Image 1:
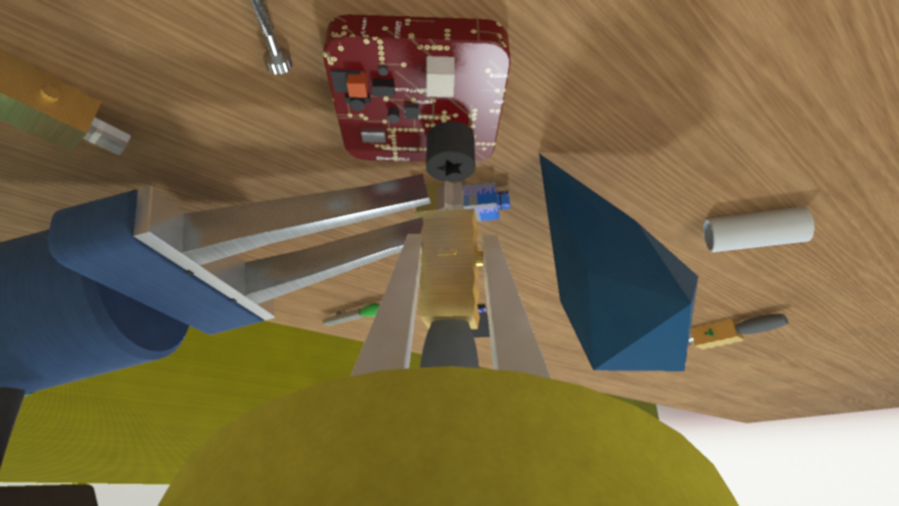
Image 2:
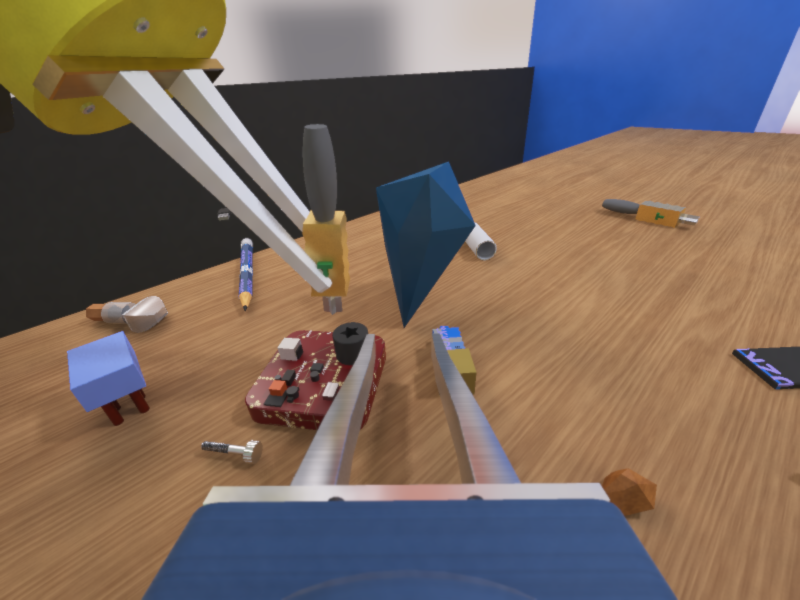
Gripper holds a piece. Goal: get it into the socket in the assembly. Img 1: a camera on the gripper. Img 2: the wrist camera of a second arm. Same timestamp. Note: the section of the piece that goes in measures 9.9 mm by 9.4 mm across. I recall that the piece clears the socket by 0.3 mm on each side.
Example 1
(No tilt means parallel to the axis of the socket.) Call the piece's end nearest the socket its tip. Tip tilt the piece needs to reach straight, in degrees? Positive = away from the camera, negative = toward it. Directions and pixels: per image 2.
-2°
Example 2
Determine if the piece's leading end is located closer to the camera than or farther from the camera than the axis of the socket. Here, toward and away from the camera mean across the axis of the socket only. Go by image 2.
farther
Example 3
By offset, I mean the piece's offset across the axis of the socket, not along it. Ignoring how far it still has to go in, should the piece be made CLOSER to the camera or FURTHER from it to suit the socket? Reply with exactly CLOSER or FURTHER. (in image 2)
CLOSER
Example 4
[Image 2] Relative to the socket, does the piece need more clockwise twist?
Yes.
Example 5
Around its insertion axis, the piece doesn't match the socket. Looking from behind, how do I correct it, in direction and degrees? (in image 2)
Clockwise by 10°
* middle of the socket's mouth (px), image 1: (450, 168)
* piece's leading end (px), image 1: (451, 187)
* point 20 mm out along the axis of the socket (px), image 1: (450, 210)
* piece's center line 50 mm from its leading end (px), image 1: (450, 317)
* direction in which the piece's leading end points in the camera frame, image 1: [0.01, -0.92, 0.40]
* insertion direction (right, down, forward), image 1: [0.00, -0.89, 0.46]
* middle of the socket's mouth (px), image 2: (350, 332)
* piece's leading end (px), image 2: (333, 309)
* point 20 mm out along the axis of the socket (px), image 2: (345, 301)
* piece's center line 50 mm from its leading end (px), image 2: (324, 220)
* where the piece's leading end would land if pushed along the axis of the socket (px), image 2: (337, 331)
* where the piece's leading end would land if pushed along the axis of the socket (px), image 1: (451, 156)
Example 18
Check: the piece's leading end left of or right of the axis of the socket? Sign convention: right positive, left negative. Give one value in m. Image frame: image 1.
0.0003
